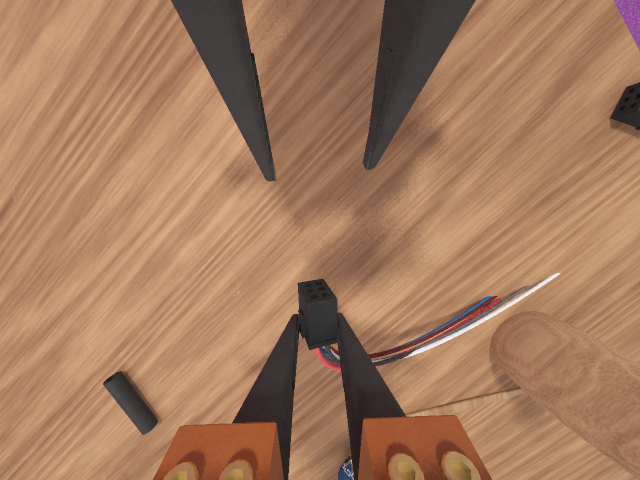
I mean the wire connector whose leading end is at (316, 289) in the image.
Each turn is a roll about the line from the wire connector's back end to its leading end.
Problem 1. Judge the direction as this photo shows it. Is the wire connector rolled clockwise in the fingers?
no

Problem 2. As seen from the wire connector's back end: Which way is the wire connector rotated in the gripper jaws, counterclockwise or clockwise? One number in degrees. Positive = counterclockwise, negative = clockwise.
-16
